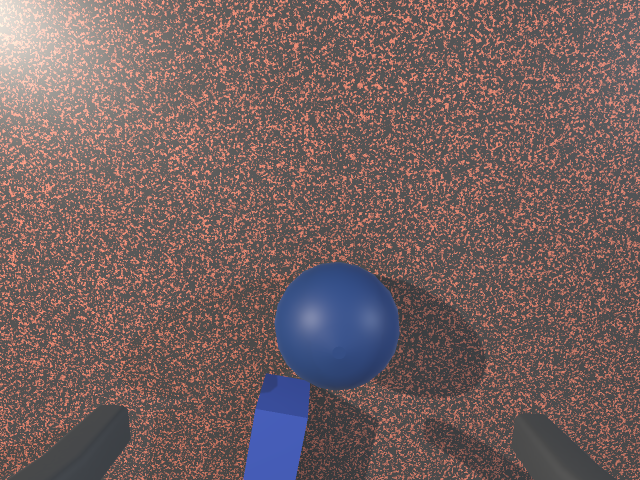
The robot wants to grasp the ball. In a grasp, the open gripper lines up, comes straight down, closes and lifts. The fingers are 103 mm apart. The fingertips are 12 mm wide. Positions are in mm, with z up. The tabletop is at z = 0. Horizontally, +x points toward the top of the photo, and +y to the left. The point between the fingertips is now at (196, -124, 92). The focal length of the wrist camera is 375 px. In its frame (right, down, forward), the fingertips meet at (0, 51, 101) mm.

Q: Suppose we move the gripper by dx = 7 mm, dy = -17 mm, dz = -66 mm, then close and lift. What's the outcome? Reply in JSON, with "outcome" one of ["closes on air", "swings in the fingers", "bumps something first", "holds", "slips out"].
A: {"outcome": "holds"}
